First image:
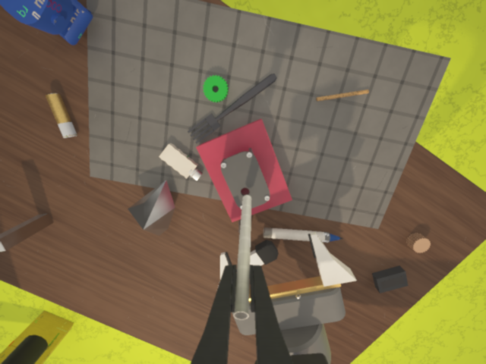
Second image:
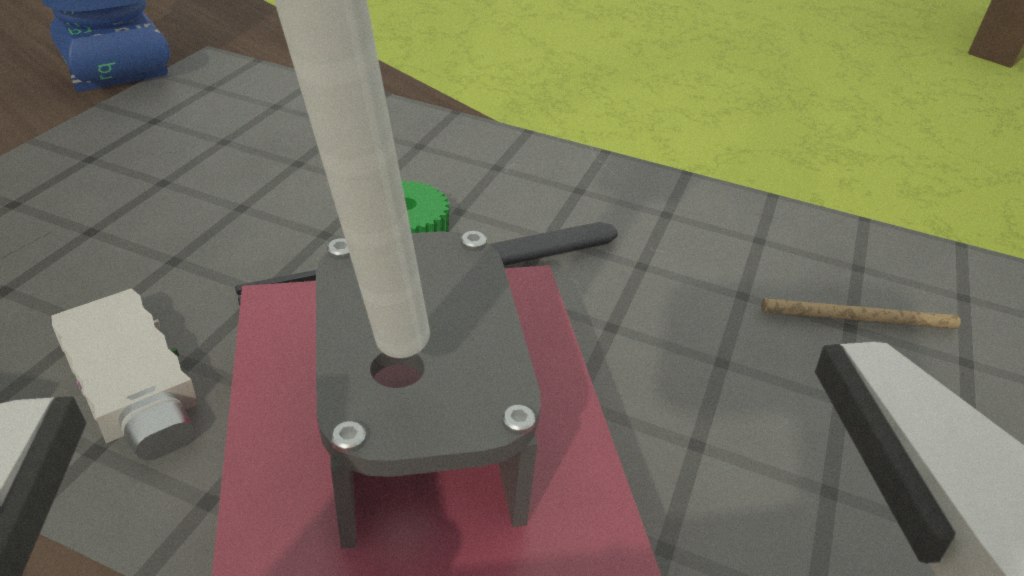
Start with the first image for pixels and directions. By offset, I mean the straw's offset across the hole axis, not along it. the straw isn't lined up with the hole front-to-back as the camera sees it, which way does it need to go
forward, toward the camera
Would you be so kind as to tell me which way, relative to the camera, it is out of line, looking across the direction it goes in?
Away from the camera
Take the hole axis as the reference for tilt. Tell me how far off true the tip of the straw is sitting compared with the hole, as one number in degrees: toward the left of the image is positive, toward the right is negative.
-2°
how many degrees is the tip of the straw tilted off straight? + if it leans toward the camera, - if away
+15°
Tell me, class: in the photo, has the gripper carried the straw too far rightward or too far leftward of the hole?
It has carried it too far rightward.
